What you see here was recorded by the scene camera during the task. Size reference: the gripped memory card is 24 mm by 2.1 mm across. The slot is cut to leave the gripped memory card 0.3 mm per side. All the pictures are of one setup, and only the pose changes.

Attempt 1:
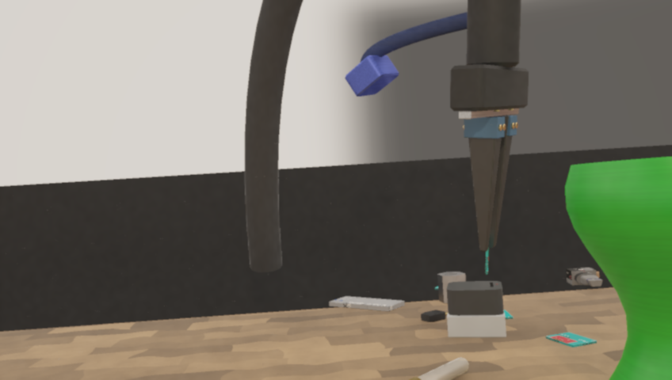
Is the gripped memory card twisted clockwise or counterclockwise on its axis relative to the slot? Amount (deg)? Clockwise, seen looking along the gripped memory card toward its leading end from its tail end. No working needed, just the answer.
2° clockwise

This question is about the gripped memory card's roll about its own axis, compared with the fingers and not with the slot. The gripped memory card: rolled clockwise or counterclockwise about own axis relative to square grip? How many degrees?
20° counterclockwise

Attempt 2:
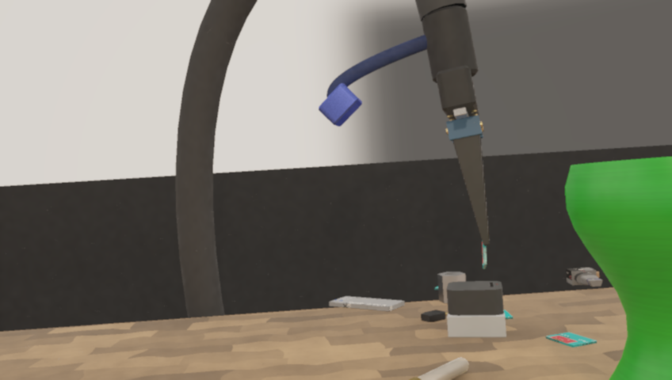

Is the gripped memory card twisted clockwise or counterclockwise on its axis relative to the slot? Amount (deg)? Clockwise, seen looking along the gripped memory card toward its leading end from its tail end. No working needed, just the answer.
4° counterclockwise

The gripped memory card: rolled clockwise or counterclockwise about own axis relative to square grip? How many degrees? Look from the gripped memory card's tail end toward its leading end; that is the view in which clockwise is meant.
5° counterclockwise

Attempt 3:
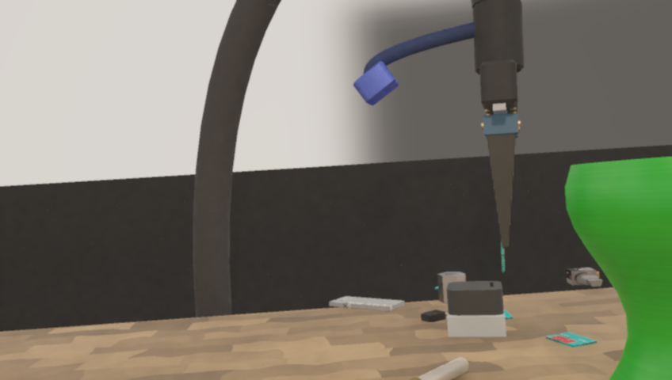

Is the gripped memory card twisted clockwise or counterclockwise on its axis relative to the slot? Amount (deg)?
4° clockwise

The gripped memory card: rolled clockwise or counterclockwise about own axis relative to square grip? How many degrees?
0°
